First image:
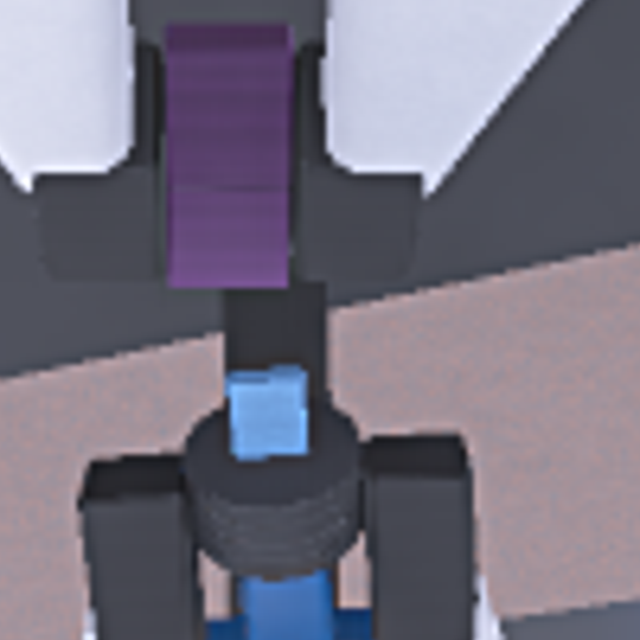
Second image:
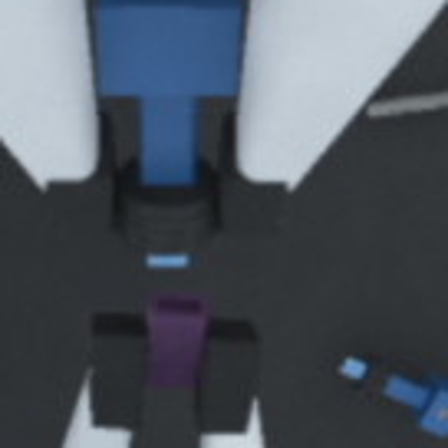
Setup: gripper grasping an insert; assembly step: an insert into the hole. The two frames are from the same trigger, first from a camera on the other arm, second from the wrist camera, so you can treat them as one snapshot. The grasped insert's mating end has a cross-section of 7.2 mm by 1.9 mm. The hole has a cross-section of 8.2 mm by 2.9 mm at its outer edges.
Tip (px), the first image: [264, 376]
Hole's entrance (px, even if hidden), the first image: [228, 270]
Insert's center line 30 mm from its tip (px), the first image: [286, 593]
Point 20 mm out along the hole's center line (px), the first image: [228, 440]
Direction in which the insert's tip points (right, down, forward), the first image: [-0.09, -0.78, -0.63]
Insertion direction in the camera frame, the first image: [0.00, -0.81, -0.59]
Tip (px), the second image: [166, 262]
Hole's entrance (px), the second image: [178, 304]
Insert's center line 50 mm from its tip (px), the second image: [167, 21]
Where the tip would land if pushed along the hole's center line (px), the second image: [160, 304]
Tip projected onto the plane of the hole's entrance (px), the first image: [266, 271]
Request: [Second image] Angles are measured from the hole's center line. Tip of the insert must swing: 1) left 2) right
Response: 1
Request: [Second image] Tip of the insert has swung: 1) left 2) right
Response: 2
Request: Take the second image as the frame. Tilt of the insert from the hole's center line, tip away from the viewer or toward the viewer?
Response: Toward
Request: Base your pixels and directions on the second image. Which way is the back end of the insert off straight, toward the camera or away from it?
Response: Away from the camera, by 2°.
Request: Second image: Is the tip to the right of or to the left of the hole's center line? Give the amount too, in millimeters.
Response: Left, 3.4 mm
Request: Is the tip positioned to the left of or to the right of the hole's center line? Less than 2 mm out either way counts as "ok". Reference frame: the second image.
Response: Left
